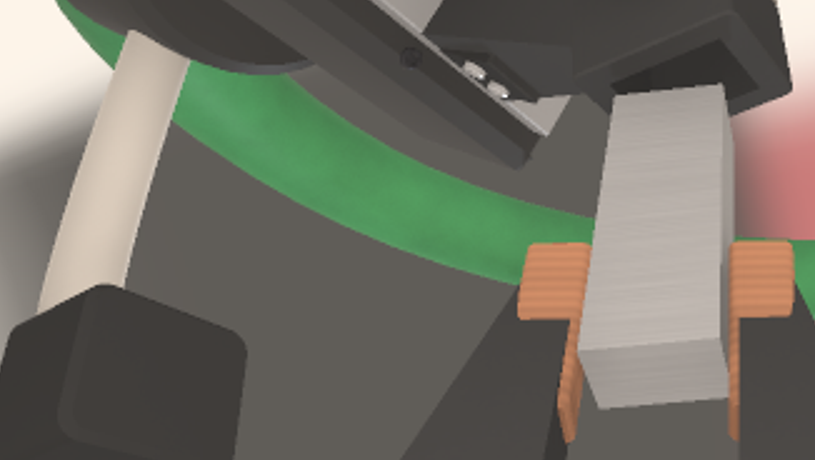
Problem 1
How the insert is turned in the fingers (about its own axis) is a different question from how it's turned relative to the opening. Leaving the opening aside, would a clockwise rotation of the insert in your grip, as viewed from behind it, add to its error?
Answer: No

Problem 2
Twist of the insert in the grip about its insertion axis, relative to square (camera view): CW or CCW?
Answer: CCW

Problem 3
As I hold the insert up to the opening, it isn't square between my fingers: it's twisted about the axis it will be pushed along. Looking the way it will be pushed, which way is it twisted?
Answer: Counterclockwise

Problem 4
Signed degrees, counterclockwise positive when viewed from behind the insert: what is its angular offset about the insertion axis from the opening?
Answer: -19.4

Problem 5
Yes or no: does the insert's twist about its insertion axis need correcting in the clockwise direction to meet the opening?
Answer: No

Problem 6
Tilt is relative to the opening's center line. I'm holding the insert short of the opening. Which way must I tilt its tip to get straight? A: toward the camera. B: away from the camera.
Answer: A

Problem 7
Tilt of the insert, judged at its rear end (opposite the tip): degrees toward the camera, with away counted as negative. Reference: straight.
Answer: 14.4°

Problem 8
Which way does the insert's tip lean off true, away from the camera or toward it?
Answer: Away

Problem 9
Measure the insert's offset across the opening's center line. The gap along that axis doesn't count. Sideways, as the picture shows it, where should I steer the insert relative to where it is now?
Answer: Further right

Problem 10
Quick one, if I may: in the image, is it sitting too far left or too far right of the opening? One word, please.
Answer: left

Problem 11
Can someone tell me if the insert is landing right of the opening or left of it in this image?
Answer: It's landing left of it.

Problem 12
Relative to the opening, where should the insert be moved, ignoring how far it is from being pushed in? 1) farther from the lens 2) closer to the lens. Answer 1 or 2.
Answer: 2

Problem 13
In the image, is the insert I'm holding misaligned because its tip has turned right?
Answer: Yes

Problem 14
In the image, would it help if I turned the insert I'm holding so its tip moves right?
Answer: No

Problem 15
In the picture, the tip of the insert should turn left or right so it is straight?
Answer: left
